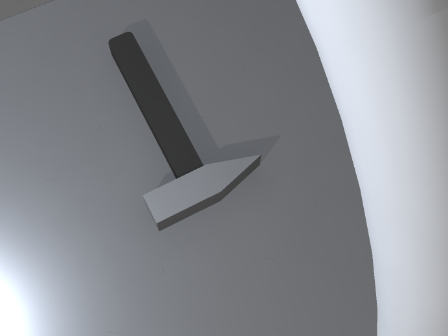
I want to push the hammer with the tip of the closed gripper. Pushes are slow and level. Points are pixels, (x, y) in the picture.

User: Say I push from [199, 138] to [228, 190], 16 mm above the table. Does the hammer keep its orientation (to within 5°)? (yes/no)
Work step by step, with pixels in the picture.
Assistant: In the picture, it goes mostly down.
The center of mass is at [192, 183].
The push's line passes right of the center of mass.
Pushing down, right of the center of mass, turns it clockwise.
Answer: no
